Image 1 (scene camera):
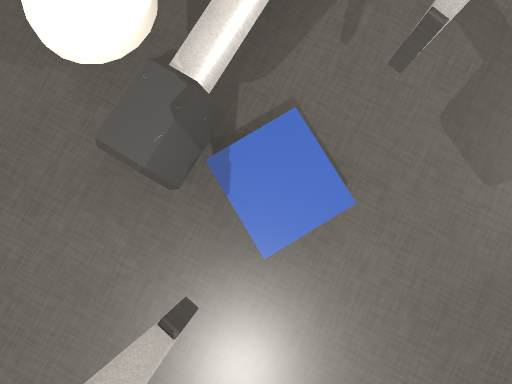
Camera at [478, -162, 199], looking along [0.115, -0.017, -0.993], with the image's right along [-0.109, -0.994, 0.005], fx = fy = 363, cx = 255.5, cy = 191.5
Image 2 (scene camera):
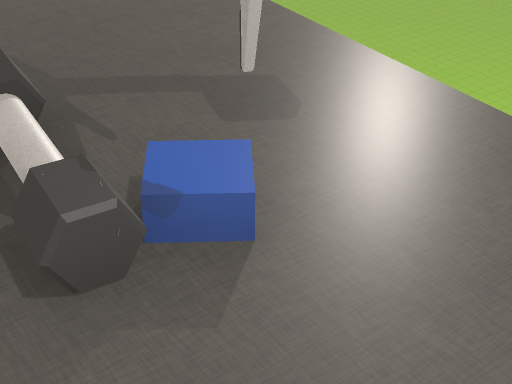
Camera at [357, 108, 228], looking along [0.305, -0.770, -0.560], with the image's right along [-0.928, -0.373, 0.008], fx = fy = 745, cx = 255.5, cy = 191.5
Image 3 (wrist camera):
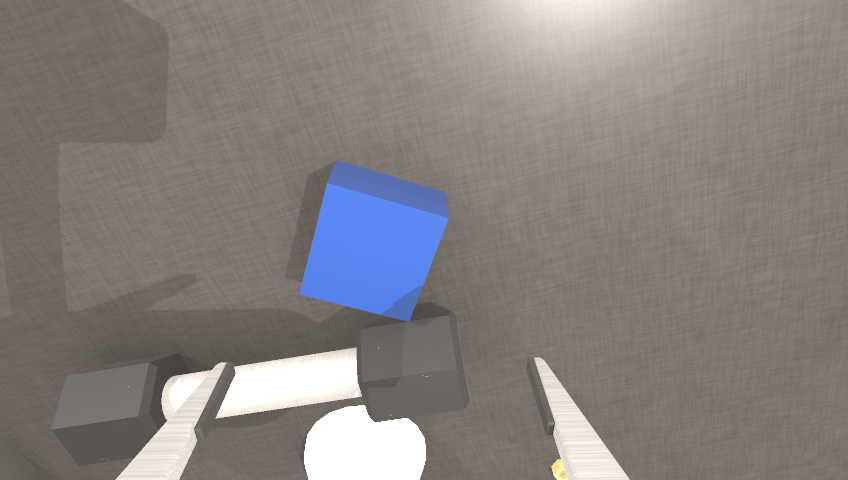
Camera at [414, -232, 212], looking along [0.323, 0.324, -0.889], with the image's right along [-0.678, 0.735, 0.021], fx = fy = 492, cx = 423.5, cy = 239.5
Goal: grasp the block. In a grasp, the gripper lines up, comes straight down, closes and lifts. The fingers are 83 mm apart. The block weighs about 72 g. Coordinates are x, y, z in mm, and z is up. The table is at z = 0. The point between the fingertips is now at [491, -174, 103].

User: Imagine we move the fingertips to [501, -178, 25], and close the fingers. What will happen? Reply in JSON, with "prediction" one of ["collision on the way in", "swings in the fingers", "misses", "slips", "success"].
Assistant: {"prediction": "success"}

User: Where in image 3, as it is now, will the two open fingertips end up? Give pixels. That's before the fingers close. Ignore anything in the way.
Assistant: [272, 253] and [465, 250]

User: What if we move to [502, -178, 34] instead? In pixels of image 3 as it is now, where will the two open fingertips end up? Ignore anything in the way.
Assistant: [265, 262] and [465, 260]

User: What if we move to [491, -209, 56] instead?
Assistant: [192, 222] and [432, 219]
